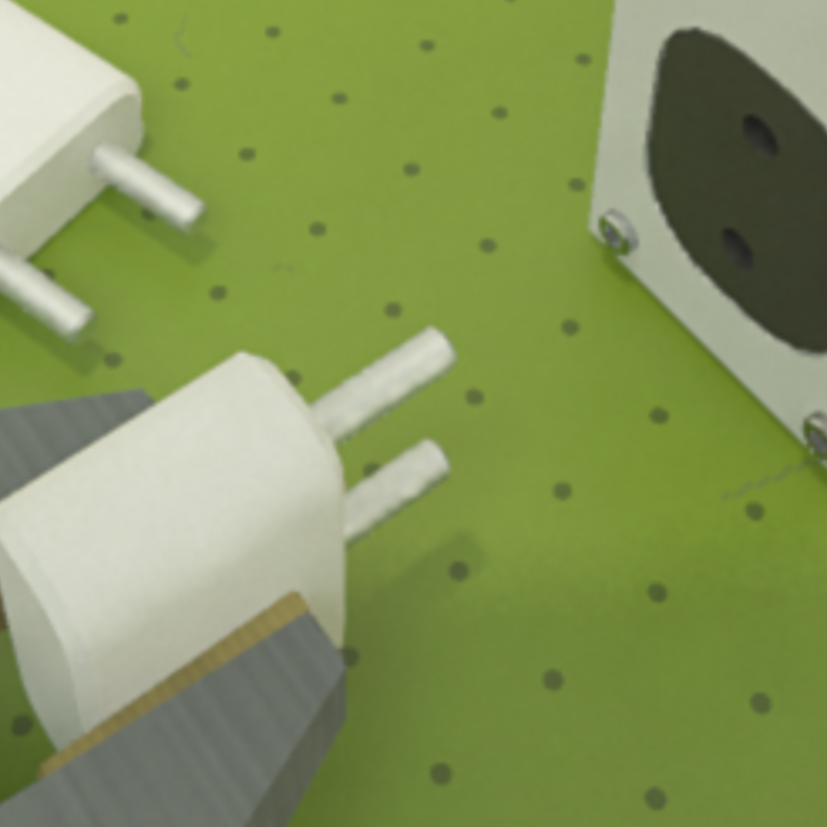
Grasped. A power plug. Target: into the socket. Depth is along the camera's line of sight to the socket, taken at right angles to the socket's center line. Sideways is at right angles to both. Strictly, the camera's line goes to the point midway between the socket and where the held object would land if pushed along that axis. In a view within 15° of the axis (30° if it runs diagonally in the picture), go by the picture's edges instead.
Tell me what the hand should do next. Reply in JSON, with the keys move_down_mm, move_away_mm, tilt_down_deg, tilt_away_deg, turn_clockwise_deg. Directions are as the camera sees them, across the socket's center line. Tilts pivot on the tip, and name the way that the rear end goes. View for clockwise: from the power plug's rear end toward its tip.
{"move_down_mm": -0.2, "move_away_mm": 0.1, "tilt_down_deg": 0, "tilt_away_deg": 0, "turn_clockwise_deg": 0}

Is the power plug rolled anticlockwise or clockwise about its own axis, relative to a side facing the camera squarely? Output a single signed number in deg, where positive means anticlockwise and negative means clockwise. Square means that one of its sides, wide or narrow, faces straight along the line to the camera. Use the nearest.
25

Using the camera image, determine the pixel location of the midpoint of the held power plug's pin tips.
x=442, y=402

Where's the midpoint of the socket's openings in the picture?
x=748, y=194

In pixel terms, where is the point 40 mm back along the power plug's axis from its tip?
x=79, y=648

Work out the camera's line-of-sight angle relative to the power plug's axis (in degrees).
70 degrees

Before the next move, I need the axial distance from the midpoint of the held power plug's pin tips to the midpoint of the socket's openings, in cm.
4.13 cm

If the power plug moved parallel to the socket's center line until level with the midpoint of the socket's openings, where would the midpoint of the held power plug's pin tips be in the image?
x=749, y=195

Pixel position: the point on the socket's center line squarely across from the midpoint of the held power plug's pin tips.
x=440, y=401
